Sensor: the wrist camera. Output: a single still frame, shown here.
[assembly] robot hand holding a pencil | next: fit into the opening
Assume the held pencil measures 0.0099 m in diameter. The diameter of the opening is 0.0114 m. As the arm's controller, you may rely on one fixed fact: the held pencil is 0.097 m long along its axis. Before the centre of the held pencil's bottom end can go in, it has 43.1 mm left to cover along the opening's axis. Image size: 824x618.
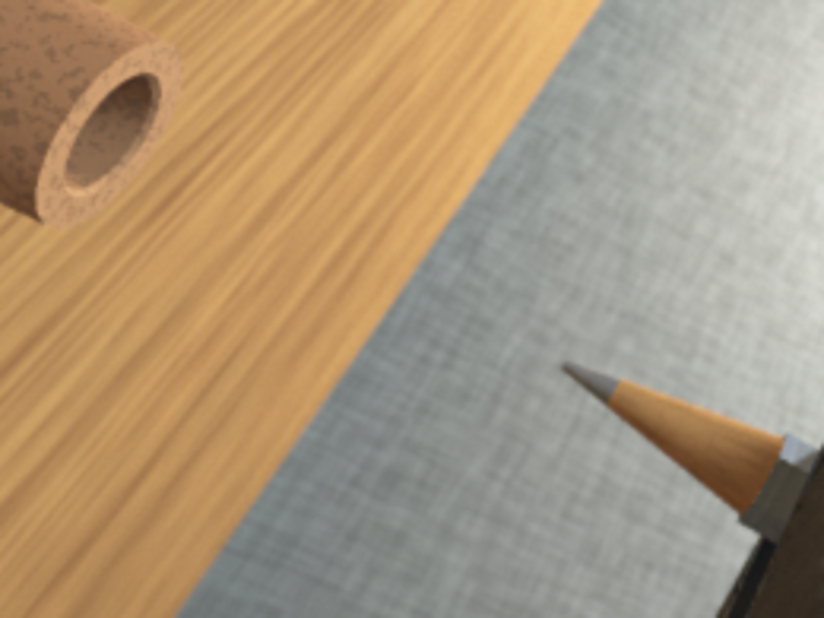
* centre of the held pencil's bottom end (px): (563, 364)
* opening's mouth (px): (114, 135)
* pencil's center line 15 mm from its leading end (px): (700, 441)
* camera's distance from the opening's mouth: 11.6 cm
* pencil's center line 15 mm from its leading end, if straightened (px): (703, 433)
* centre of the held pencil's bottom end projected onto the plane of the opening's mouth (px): (106, 139)
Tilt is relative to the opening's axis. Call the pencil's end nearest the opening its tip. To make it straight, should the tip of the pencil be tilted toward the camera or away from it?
The tip should be tilted 6° toward the camera.
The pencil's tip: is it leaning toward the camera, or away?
away
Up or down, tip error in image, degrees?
Up 3°
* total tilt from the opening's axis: 7°
